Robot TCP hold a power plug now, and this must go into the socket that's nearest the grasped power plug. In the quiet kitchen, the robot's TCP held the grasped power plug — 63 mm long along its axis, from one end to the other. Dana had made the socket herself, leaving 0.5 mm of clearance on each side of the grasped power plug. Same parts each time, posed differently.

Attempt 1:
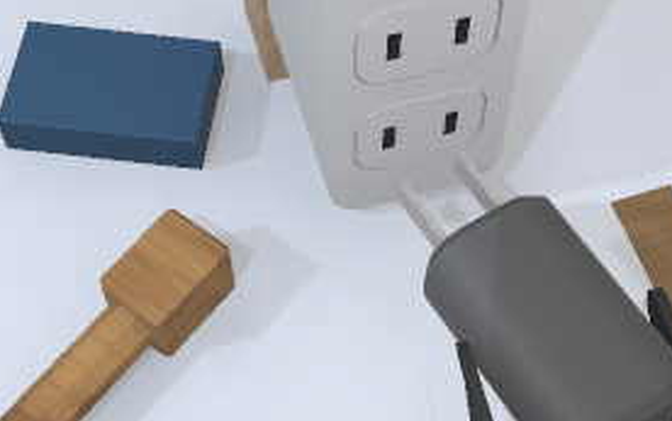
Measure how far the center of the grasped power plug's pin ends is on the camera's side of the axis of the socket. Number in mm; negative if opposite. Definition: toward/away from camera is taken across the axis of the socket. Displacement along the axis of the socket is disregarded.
3
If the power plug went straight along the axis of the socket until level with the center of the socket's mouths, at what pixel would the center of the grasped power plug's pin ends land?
(410, 126)

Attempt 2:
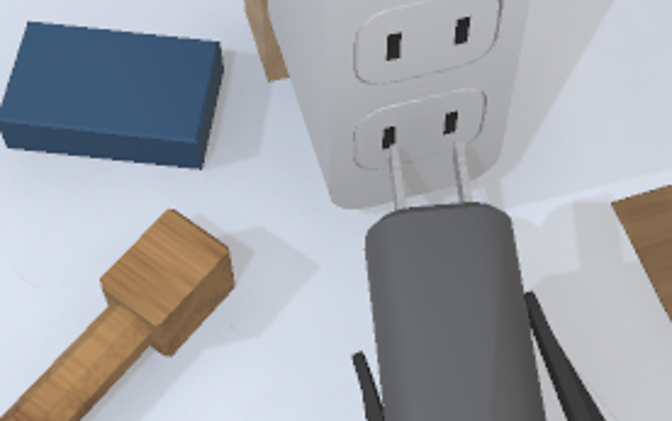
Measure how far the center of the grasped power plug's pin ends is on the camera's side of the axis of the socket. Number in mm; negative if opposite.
-2
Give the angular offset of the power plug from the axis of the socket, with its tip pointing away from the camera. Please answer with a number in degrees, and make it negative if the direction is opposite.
-1
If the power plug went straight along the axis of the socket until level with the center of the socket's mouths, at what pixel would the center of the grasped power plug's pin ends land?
(419, 135)
